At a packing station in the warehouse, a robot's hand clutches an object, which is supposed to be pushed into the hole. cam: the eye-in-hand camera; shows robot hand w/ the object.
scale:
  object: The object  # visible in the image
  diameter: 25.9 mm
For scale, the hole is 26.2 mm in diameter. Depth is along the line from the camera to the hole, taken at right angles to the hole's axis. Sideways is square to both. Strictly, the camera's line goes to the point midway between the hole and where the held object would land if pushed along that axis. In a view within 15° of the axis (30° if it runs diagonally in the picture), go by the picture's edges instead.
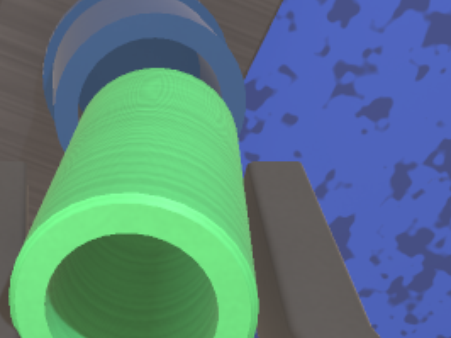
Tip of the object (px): (155, 147)
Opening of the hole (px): (149, 110)
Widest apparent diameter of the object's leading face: 162 px
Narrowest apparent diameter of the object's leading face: 153 px
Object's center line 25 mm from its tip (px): (146, 207)
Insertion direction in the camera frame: [0.00, -0.42, 0.91]
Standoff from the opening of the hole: 18.5 mm
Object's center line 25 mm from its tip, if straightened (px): (179, 209)
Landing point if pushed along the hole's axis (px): (142, 114)

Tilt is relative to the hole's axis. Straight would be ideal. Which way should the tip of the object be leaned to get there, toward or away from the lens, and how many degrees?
Toward the lens, 4°

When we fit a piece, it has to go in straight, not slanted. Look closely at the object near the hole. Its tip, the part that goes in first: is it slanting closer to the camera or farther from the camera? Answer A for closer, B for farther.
B

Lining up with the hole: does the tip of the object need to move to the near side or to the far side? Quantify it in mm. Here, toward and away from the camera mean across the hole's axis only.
0.1 mm to the near side

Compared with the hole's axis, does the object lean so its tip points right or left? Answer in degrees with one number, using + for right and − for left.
9
